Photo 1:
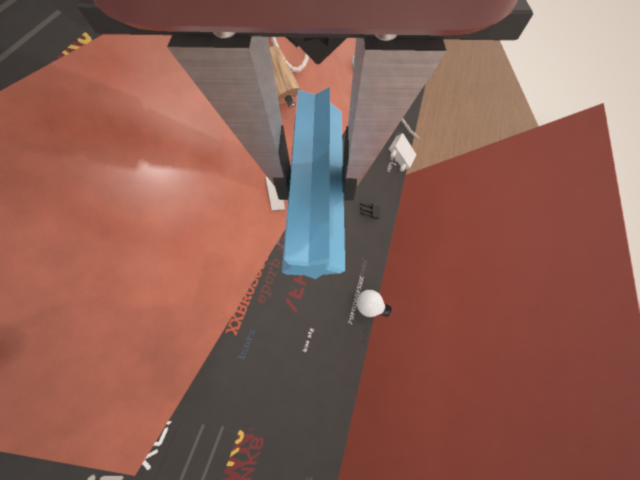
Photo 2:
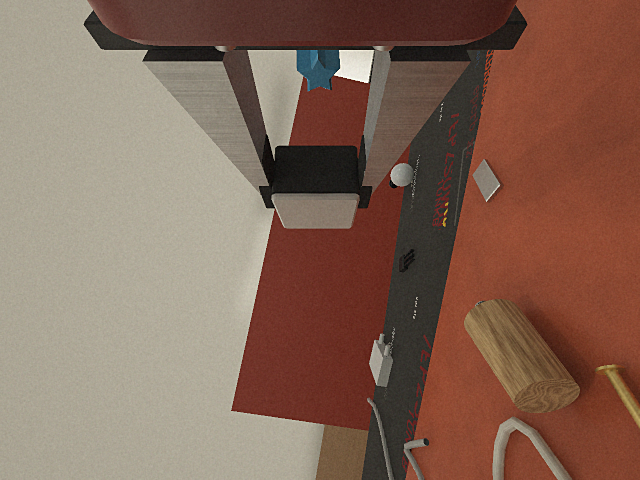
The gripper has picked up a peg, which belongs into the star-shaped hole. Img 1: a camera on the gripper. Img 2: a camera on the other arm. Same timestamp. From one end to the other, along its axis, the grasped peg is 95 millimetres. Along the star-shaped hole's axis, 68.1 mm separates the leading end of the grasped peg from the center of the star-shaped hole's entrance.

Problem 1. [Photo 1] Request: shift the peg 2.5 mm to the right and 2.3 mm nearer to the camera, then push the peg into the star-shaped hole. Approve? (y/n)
No. That move goes the wrong way. Tilt the peg's tail end 2 degrees further from the camera, pivoting on its tip. Roll it 19 degrees anticlockwise, as seen from its tail end. Shift the peg 2.5 mm to the left and 2.3 mm nearer to the camera. Then slide it straight in.
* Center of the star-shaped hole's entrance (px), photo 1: (318, 25)
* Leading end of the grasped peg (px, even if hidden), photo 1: (317, 105)
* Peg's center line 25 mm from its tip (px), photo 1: (315, 139)
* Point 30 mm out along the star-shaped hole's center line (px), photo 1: (316, 55)
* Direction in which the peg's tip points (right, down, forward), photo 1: [0.01, -0.91, 0.42]
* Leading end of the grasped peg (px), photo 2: (319, 77)
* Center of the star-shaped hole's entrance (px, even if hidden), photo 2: (317, 168)
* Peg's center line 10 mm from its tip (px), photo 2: (318, 65)
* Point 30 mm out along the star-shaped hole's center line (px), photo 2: (318, 122)
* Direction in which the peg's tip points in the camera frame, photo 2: [0.04, 0.95, -0.32]
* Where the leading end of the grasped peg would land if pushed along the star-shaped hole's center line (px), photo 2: (317, 171)
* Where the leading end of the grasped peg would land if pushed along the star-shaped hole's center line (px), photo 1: (322, 30)
